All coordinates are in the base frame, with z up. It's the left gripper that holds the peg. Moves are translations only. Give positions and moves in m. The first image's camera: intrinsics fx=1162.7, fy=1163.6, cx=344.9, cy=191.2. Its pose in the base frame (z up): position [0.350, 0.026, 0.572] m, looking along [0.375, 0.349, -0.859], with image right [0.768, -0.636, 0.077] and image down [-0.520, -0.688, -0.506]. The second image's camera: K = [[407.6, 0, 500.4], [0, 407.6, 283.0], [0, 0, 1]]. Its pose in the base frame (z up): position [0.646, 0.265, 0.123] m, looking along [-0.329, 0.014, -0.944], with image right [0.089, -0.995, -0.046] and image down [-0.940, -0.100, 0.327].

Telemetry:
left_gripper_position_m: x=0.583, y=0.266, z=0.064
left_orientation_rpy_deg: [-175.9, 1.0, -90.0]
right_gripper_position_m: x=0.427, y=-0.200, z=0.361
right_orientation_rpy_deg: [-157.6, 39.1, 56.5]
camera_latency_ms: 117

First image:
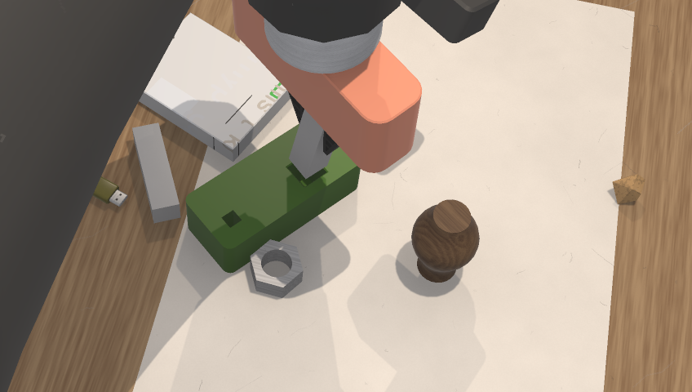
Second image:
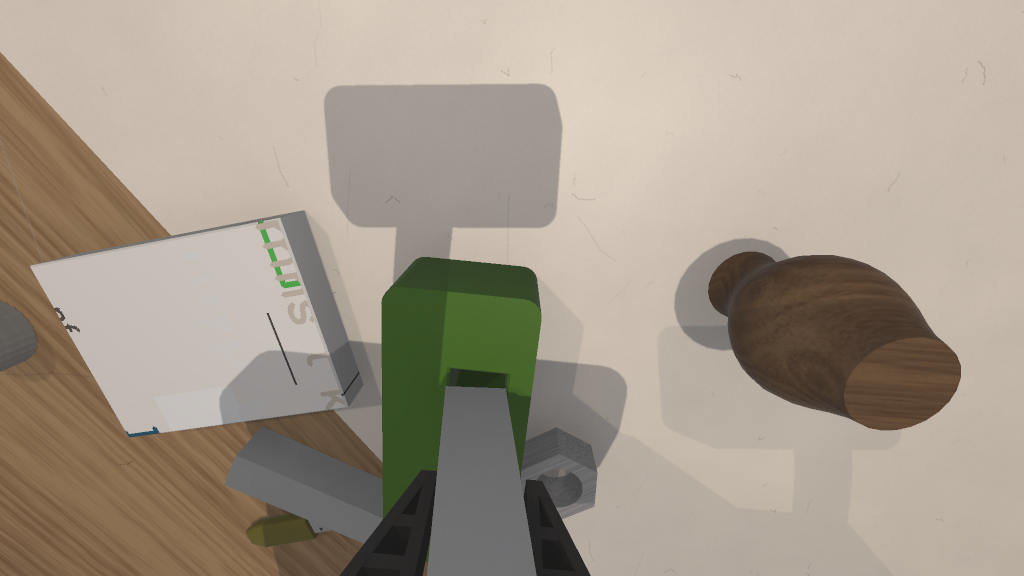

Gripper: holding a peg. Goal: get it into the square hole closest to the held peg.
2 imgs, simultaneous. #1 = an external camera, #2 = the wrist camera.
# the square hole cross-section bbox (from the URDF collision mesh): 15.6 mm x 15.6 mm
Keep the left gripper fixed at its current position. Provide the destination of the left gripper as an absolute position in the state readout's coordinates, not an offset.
x=0.583, y=0.266, z=0.064
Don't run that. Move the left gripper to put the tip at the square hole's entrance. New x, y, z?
x=0.583, y=0.266, z=0.057
